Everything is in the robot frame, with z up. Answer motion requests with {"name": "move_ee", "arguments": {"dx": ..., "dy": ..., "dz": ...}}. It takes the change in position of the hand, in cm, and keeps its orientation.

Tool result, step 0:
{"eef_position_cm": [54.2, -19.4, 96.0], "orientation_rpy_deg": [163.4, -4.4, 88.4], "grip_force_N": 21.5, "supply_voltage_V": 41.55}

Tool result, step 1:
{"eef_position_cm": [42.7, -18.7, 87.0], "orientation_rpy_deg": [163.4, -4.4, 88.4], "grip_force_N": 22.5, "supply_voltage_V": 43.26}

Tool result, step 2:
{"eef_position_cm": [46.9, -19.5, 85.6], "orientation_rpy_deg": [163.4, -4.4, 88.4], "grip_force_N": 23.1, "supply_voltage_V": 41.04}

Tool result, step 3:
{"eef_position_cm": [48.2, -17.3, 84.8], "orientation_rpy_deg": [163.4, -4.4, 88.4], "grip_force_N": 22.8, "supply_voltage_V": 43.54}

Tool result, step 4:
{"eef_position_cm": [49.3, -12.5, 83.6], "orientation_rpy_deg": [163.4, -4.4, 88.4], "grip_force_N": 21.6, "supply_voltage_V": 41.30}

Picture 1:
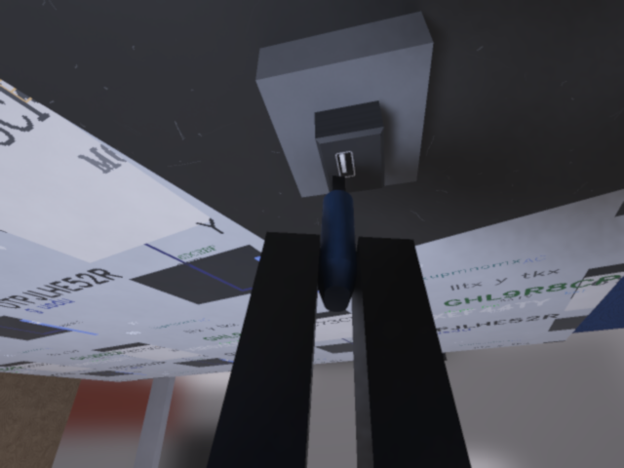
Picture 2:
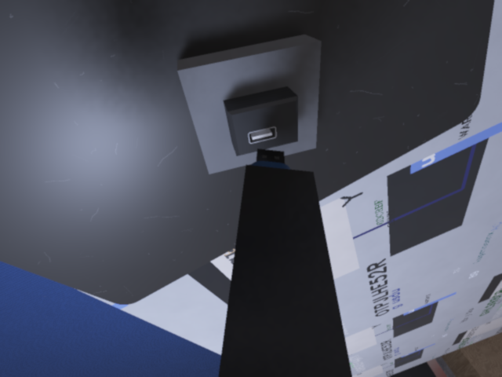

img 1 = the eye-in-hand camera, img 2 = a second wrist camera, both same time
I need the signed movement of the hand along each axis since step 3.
[1.1, 4.8, -1.2]

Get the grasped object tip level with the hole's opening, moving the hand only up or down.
{"name": "move_ee", "arguments": {"dx": 0.0, "dy": 0.0, "dz": -1.1}}

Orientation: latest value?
[163.4, -4.4, 88.4]

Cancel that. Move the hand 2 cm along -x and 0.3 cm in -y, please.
{"name": "move_ee", "arguments": {"dx": -2.0, "dy": -0.3, "dz": 0.0}}
